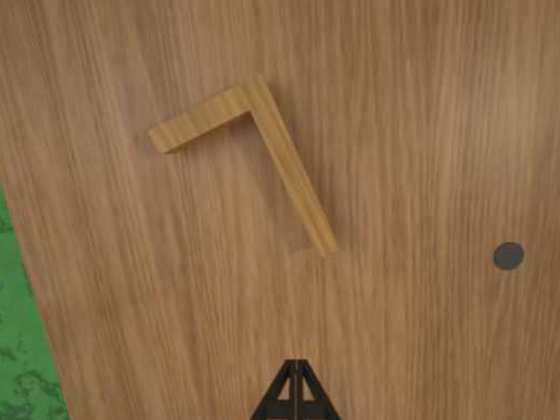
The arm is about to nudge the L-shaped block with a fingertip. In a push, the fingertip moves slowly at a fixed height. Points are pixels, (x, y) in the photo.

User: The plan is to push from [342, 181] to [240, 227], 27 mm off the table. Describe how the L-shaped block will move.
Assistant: It slides, and turns clockwise by about 45° (seen from above).
